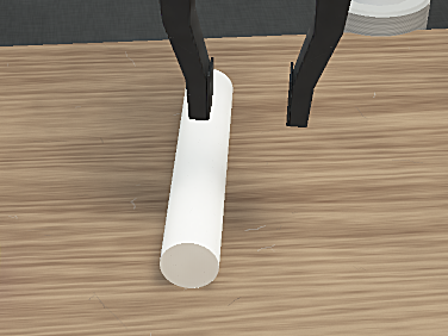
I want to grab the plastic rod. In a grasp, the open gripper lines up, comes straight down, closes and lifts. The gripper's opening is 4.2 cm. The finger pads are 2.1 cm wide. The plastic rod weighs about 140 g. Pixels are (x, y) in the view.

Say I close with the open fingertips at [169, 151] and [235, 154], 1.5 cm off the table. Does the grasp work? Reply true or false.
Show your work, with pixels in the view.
Way in: clear.
The fingers overlap it by 1.8 cm from their tips.
Width at the pads: 3.2 cm
Once gripped, the pads press on it head-on.
Weight: about 140 g
Center of mass: [200, 167], 1.8 cm horizontally from the middle of where it's gripped
The pads can hold that.
Answer: true
